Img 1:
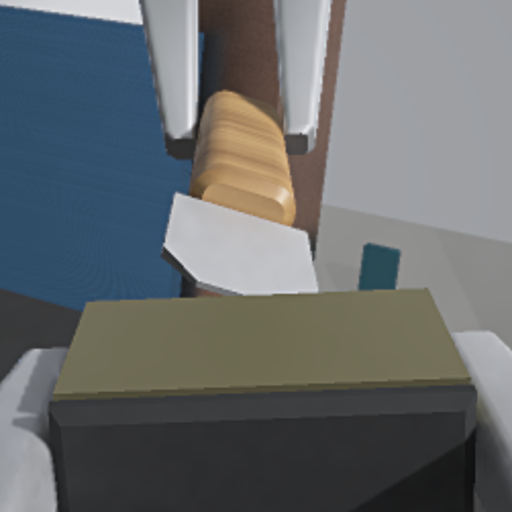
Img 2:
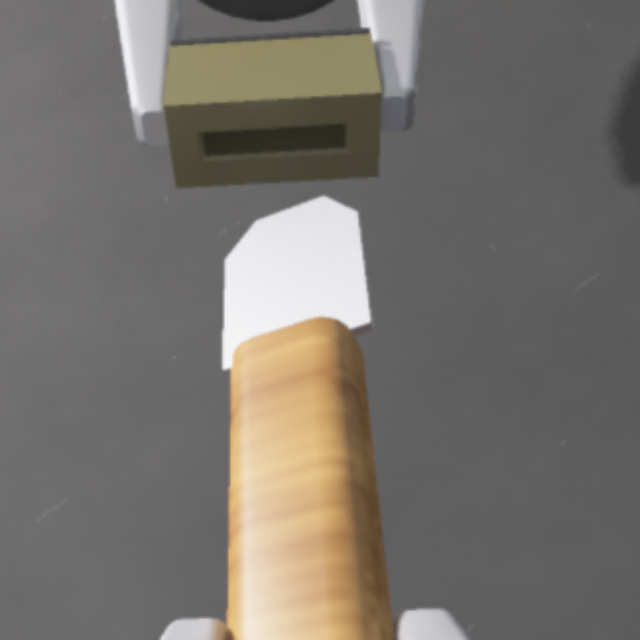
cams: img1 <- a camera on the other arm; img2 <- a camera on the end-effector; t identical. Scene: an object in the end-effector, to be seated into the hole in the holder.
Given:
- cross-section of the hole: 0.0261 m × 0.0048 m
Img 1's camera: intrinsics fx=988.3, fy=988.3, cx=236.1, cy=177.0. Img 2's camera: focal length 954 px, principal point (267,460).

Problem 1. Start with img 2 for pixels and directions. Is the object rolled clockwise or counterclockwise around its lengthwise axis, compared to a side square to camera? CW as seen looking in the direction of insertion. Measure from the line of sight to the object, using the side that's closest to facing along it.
Counterclockwise
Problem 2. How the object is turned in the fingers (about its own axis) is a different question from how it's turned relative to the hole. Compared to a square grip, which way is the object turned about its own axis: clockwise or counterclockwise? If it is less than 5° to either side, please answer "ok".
Counterclockwise
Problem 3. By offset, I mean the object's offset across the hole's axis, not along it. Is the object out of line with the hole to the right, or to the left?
right
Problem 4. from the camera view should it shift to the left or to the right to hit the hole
to the left
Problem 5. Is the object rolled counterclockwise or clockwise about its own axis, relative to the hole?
Counterclockwise
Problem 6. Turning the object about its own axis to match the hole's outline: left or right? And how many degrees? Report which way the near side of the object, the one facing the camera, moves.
Right, 20°
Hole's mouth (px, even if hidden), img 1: (260,363)
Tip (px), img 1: (240,296)
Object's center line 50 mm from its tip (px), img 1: (240,189)
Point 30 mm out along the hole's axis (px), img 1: (255,267)
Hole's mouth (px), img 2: (274,142)
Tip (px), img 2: (290,210)
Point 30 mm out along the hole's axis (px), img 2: (277,245)
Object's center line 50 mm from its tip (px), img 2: (301,434)
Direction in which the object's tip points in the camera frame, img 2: [-0.01, -0.77, 0.64]
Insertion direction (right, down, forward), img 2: [-0.01, -0.77, 0.64]
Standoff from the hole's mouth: 20 mm
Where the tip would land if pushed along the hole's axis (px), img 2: (287,143)
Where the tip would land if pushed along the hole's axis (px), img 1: (239,366)
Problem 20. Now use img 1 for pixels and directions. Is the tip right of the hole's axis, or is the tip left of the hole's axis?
Left
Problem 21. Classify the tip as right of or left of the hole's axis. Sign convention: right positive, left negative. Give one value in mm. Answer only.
-2
